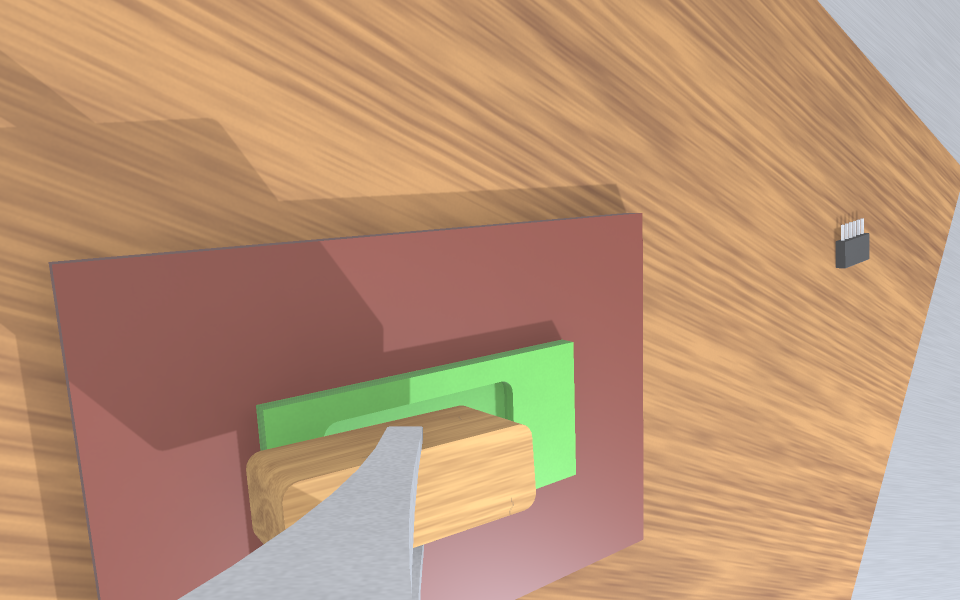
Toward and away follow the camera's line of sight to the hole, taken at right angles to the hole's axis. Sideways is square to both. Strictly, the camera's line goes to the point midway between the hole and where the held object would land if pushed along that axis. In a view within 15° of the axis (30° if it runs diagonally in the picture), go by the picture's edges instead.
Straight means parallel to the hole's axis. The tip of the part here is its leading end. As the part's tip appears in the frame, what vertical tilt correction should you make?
Tip tilted up

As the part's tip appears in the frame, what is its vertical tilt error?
Tip tilted down

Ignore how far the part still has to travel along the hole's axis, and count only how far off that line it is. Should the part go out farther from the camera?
Yes

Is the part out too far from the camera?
No

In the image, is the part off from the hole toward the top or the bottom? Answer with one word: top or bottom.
bottom

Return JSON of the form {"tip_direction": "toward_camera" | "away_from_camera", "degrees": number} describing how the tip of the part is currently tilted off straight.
{"tip_direction": "away_from_camera", "degrees": 5}
